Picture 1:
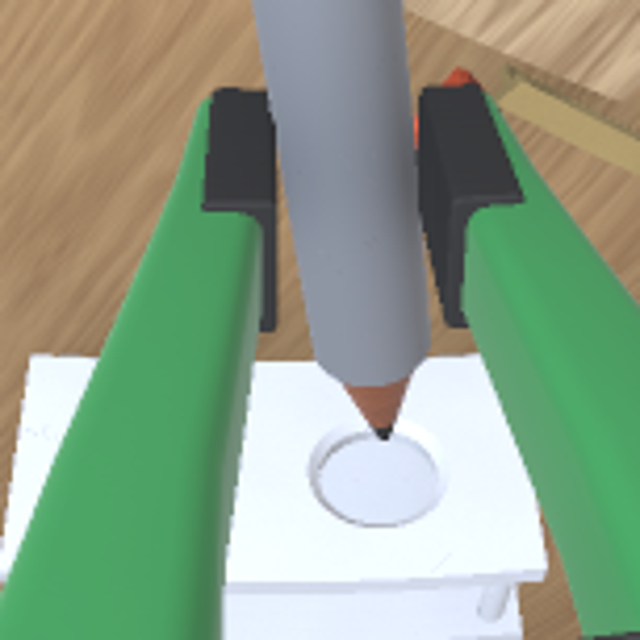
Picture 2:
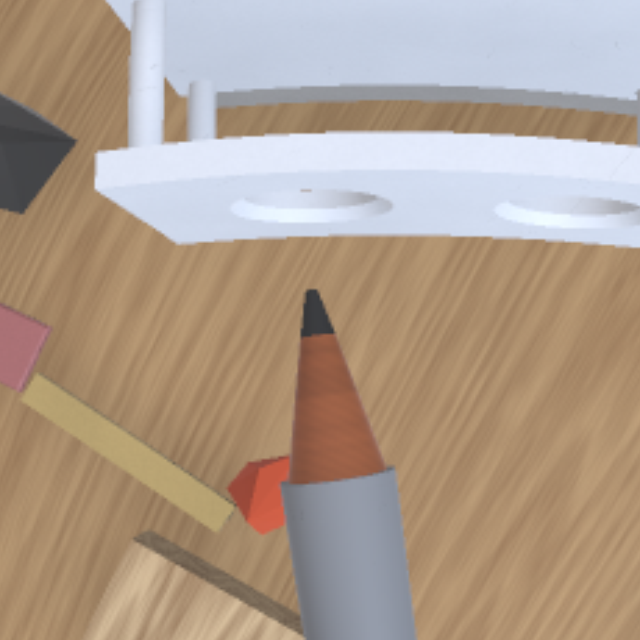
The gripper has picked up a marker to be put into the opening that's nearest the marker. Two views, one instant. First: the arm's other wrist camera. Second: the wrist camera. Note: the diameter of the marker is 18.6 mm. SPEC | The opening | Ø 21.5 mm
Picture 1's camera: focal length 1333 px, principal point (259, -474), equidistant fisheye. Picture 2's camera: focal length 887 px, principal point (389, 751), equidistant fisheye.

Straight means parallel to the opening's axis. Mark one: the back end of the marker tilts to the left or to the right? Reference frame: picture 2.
right

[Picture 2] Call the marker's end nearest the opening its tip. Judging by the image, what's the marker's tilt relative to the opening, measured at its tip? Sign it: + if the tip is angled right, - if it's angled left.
-7°

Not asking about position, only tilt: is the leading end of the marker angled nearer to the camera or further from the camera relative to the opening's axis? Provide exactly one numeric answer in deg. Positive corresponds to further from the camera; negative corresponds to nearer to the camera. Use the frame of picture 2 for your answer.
-1
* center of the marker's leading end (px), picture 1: (384, 437)
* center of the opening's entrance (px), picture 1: (379, 470)
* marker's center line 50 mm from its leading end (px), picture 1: (362, 266)
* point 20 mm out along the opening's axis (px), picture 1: (386, 416)
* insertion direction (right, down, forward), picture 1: [0.00, 0.94, 0.33]
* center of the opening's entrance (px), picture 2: (311, 207)
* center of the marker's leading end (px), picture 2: (311, 289)
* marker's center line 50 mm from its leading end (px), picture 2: (354, 593)
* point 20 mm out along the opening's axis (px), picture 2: (312, 328)
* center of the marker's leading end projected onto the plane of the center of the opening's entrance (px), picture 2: (311, 206)
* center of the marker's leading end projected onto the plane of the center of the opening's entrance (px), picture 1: (379, 474)

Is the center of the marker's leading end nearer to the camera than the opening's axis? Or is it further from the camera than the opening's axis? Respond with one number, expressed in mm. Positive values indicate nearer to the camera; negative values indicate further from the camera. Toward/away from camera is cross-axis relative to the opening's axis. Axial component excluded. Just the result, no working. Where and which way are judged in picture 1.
+0.7
